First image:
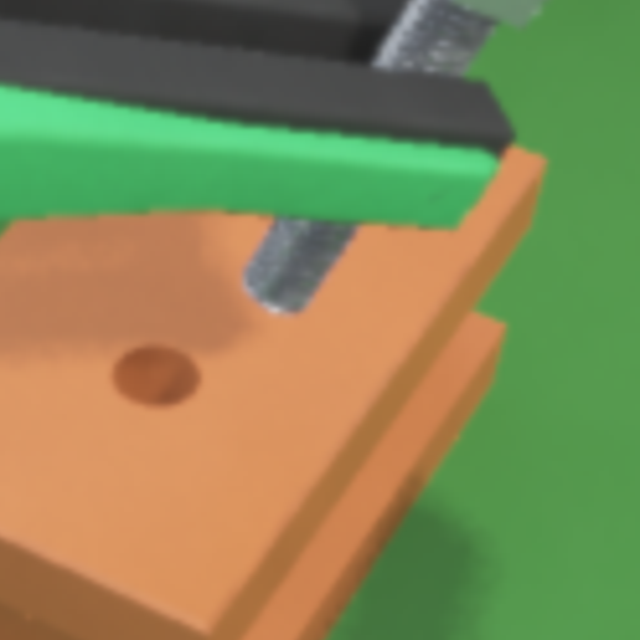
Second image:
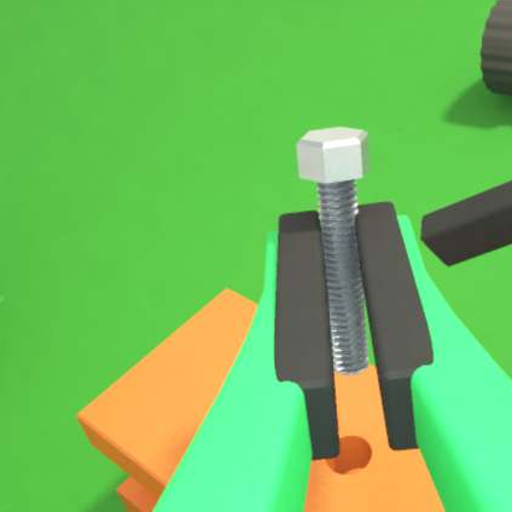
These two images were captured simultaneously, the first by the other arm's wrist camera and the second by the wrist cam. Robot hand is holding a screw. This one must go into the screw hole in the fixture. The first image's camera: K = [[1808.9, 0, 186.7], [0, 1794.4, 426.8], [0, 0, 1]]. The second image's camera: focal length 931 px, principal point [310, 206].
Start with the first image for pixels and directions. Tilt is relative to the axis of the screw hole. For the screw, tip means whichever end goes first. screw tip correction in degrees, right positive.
21
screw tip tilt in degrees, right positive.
-21
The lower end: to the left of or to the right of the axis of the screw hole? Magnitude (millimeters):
right, 7 mm
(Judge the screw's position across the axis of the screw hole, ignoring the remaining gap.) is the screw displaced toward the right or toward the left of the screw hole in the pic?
toward the right
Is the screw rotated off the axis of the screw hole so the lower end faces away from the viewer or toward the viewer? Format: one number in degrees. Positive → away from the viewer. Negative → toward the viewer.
0
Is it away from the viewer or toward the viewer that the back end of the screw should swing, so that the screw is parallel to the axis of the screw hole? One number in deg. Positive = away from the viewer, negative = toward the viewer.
0
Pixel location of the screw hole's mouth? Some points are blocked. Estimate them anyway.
[156, 375]
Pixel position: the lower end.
[274, 289]
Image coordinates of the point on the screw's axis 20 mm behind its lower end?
[424, 58]
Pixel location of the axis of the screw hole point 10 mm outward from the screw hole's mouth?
[162, 265]
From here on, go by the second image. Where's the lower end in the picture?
[350, 367]
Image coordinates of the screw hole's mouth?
[348, 454]
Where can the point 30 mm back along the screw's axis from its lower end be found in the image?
[333, 141]
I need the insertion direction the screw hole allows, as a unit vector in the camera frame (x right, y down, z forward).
[0.20, 0.78, 0.60]
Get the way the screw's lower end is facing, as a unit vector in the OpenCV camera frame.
[0.08, 0.95, 0.31]
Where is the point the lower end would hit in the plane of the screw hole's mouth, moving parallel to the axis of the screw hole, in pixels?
[361, 409]
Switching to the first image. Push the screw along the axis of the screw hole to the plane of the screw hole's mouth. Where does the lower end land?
[263, 382]
